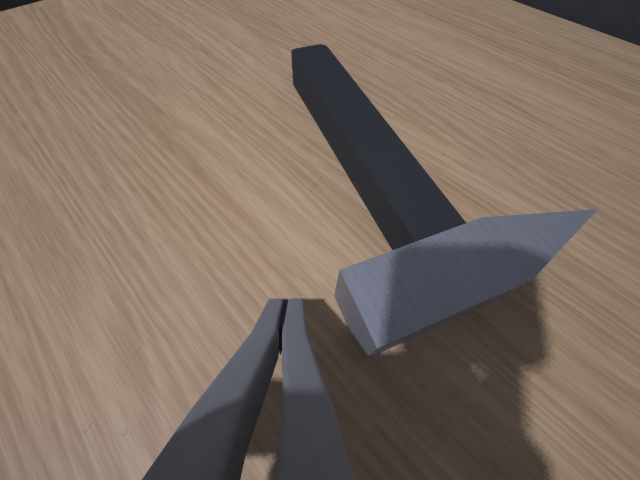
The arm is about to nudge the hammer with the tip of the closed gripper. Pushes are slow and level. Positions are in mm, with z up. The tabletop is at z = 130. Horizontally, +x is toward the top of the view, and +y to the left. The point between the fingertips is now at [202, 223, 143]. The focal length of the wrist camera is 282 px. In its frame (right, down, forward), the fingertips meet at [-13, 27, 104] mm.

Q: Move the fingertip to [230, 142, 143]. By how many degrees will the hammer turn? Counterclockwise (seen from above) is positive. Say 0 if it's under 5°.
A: 0
